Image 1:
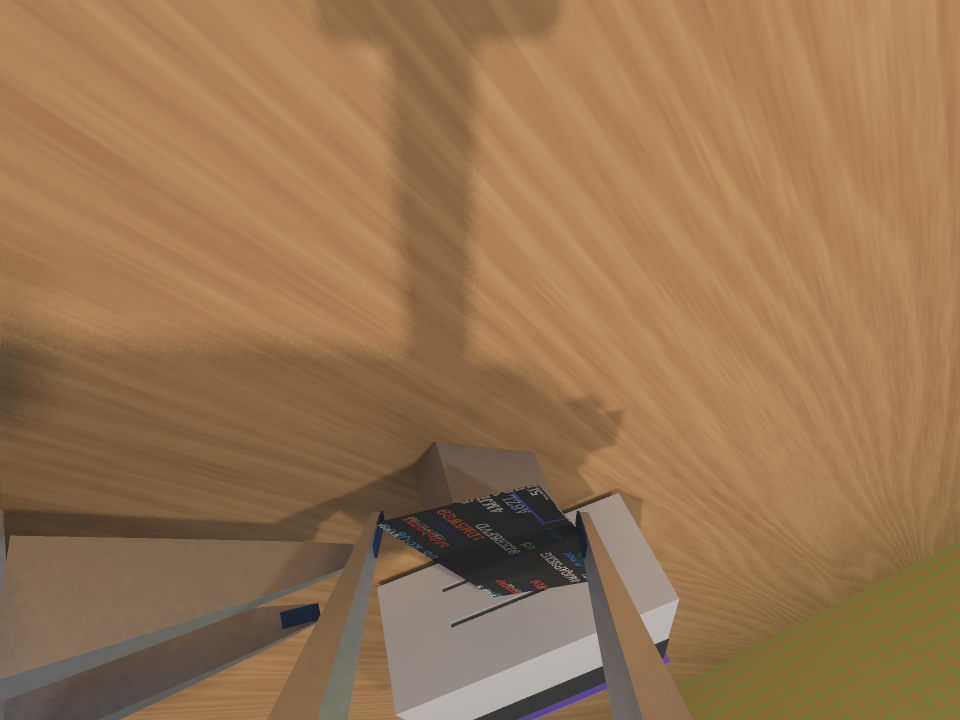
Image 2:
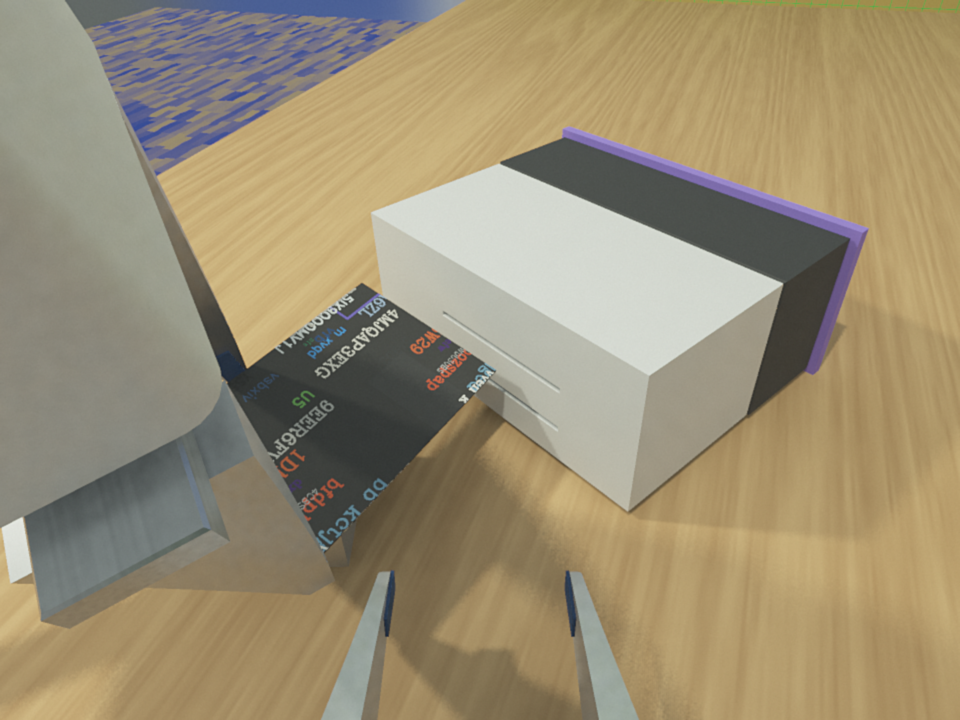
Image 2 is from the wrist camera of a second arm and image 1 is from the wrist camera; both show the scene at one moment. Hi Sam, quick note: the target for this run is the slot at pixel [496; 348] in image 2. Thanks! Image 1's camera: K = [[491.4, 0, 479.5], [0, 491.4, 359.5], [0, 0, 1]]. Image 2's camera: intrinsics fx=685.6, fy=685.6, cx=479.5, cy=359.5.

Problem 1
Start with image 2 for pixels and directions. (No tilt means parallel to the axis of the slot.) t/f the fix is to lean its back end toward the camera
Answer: false
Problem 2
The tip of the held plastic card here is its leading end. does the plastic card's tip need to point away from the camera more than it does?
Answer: no
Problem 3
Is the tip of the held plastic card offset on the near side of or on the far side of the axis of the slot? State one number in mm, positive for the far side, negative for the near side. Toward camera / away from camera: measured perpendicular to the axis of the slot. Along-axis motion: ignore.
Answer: 10.7
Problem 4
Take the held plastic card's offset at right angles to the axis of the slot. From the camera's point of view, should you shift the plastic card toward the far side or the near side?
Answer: The near side
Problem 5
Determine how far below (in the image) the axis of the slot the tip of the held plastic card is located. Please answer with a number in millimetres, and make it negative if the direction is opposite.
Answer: -16.8
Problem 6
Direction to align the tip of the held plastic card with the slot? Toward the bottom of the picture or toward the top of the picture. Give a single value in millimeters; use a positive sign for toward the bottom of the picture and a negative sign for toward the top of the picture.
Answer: 16.8
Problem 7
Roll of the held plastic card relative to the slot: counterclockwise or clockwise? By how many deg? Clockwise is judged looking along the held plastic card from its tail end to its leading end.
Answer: 16.9 degrees clockwise
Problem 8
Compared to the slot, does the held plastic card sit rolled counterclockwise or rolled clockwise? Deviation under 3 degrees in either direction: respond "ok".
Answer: Clockwise
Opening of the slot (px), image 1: (510, 601)
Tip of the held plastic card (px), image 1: (553, 586)
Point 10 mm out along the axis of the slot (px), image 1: (506, 593)
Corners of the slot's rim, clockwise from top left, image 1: (451, 622), (566, 577), (567, 580), (452, 626)
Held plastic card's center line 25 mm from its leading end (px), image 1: (530, 568)
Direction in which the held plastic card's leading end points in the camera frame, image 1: [0.45, 0.59, 0.67]
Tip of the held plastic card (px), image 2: (427, 325)
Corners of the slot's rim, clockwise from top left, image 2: (444, 311), (557, 387), (557, 391), (444, 315)
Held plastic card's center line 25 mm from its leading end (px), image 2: (376, 370)
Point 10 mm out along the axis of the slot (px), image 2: (472, 362)
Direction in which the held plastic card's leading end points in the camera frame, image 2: [0.56, -0.56, 0.61]
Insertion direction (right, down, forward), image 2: [0.76, -0.42, 0.49]
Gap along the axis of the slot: 12.3 mm
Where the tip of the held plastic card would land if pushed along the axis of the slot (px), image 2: (457, 310)
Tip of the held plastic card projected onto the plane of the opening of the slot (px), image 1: (556, 596)
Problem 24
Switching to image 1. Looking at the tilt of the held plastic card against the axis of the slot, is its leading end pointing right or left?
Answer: Right
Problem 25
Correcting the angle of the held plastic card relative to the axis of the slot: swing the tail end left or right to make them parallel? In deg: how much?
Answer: 15.5 degrees right
